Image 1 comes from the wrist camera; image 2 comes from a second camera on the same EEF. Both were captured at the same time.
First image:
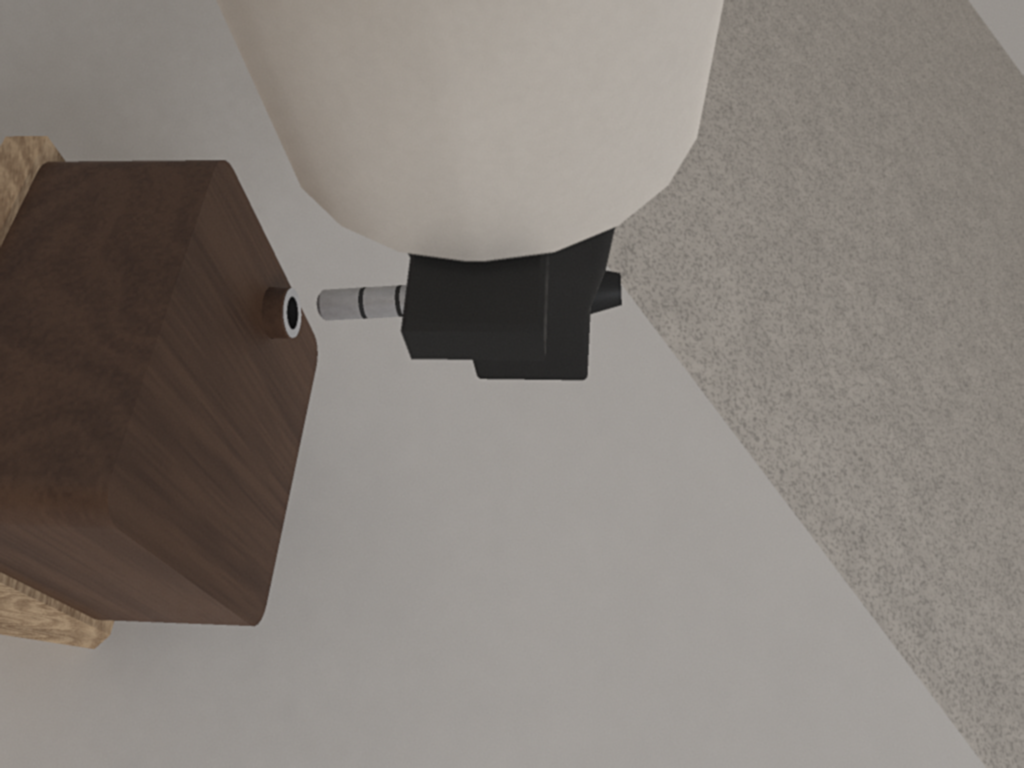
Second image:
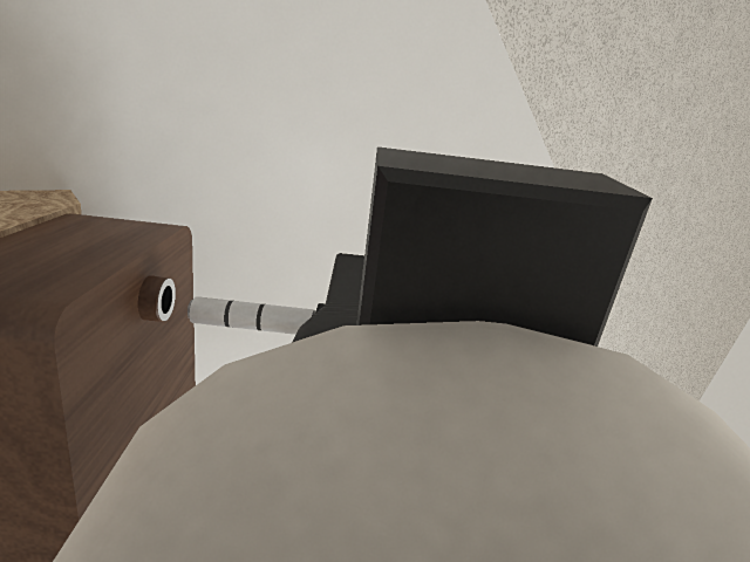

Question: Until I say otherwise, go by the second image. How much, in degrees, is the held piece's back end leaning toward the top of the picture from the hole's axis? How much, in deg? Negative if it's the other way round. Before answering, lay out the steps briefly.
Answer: Tip at (191, 309)
20 mm back along its center line: (274, 318)
If it were straight, that would be at (275, 317)
The difference has a component of 0.8 px toward the bottom of the picture
At about 4.23 px/mm, that's 0.8 / 4.23 = 0.2 mm
Its back end leans asin(0.2 / 20) = 1° that way, so its tip points toward the top of the picture
So: -1
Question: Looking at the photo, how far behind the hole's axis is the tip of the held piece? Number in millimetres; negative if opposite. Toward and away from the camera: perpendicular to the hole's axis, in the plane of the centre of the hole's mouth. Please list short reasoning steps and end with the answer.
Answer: The second image: tip at (191, 309), hole at (166, 299)
The first image: tip at (320, 305), hole at (292, 313)
Let g be the gap along the axis, d the offset away from the second image's camera, and s the offset downward in the second image
s ≈ 1.7 mm
In the second image it looks 5.6 mm out along the axis: 0.94 g + 0.35 d = 5.6
In the first image it looks -1.6 mm across the axis (down is positive): 0.88 d + 0.48 s = -1.6
Solving: g = 7.0 mm, d = -2.7 mm
So: -2.7
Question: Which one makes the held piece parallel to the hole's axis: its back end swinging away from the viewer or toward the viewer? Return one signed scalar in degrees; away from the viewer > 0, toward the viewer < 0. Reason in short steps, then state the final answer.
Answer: If it were straight, the held piece would be seen about 72° from end-on
It's seen about 68° from end-on
Its back end leans 72 - 68 = 4° toward the viewer, so its tip points away from the viewer
So: +4
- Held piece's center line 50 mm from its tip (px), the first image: (564, 292)
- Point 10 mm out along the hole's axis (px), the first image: (339, 313)
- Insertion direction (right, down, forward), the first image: [-1.00, -0.01, 0.08]
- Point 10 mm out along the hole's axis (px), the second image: (208, 303)
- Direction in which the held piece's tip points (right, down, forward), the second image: [-0.99, -0.11, 0.02]
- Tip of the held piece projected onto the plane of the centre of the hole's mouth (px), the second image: (161, 306)
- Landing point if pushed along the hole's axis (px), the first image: (287, 305)
